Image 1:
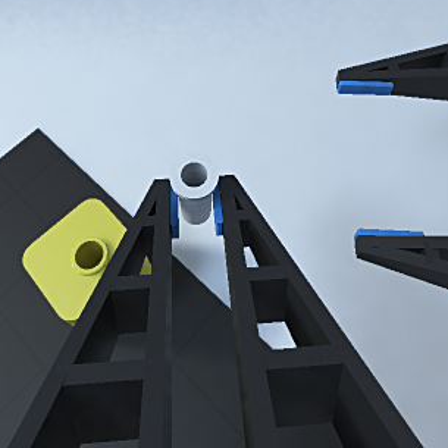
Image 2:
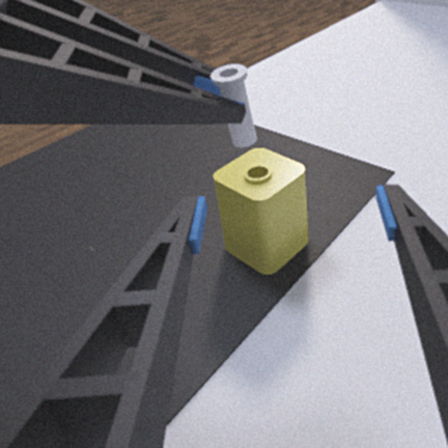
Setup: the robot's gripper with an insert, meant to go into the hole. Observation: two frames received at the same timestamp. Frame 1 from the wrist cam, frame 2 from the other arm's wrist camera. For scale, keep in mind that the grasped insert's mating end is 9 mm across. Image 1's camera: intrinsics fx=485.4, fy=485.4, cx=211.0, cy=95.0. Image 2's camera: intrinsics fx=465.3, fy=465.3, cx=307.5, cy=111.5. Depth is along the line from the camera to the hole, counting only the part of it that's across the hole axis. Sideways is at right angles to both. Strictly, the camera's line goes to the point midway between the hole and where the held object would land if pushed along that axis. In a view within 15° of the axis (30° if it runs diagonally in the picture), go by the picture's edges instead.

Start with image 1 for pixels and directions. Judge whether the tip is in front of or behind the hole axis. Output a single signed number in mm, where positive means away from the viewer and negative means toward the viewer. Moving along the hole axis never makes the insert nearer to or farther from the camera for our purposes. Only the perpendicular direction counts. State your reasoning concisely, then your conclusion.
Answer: Image 1: tip at (196, 209), hole at (89, 254)
Image 2: tip at (244, 140), hole at (257, 172)
Let g be the gap along the axis, d the offset away from image 1's camera, and s the offset to the right in image 1
s ≈ 36.9 mm
In image 1 it looks -11.3 mm out along the axis: 0.41 g + 0.89 d - 0.21 s = -11.3
In image 2 it looks 12.3 mm out along the axis: 0.82 g + 0.28 d - 0.49 s = 12.3
Solving: g = 45.6 mm, d = -25.0 mm
Answer: -25.0

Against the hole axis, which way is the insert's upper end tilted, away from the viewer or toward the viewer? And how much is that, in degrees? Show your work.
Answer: Tip at (196, 209)
20 mm back along its center line: (194, 186)
If it were straight, that would be at (189, 180)
The difference has a component of 7.9 px toward the viewer
At about 3.52 px/mm, that's 7.9 / 3.52 = 2.2 mm
Its upper end leans asin(2.2 / 20) = 6° that way, so its tip points away from the viewer
Answer: 6° toward
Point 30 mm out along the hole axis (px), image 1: (64, 226)
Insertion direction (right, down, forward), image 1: [0.06, 0.58, 0.81]
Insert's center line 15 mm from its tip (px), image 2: (236, 105)
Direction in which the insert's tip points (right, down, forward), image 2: [0.12, 0.84, 0.53]
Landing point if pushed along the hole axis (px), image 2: (256, 233)
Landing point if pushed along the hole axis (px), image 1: (206, 257)

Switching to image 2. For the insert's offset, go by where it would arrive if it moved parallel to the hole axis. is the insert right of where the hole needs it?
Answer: no

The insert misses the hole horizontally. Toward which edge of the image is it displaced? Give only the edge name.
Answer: left
